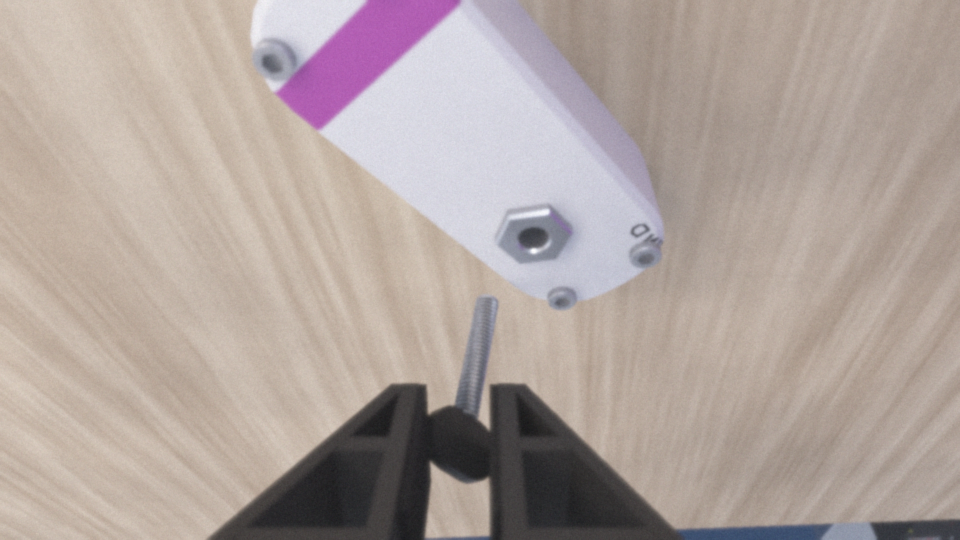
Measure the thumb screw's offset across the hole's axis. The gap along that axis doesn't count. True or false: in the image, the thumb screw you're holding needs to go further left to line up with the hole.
False

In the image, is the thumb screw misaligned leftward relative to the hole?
Yes

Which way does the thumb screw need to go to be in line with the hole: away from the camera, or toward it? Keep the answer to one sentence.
It needs to go toward the camera.

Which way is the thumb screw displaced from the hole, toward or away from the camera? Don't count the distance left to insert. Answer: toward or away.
away

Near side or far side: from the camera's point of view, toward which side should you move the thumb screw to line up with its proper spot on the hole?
Near side

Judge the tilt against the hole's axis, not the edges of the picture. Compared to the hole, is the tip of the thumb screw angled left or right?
Right.

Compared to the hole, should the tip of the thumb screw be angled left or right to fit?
Left.

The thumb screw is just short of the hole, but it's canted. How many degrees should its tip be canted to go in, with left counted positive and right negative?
+9°
